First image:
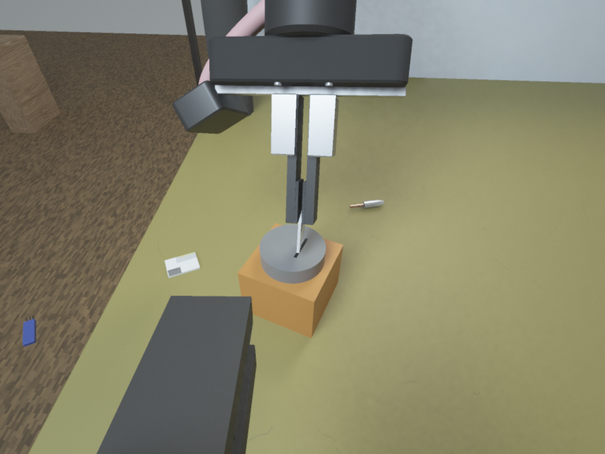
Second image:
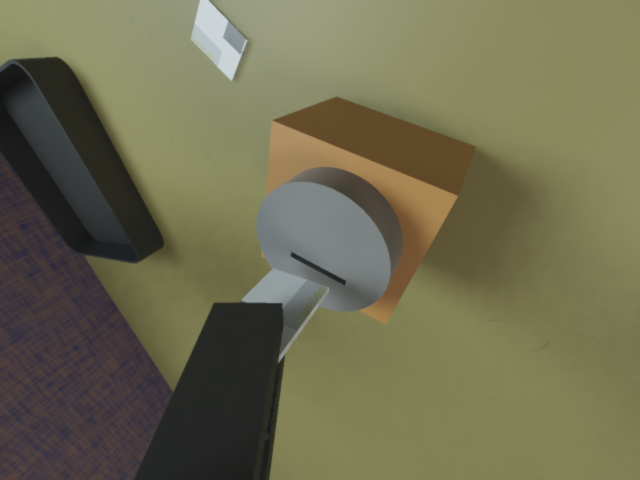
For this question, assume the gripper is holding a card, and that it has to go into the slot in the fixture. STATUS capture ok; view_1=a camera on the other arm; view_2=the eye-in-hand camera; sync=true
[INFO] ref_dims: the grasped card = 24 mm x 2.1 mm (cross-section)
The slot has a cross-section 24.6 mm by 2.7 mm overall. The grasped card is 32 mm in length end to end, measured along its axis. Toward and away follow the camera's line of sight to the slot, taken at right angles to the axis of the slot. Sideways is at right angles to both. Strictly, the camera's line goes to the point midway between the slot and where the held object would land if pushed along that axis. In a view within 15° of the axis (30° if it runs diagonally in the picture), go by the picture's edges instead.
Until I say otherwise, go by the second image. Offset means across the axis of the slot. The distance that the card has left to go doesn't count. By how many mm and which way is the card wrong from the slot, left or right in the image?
2.2 mm left

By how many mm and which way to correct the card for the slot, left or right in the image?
2.2 mm right

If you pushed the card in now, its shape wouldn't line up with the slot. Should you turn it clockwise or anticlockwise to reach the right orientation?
Turn it clockwise.
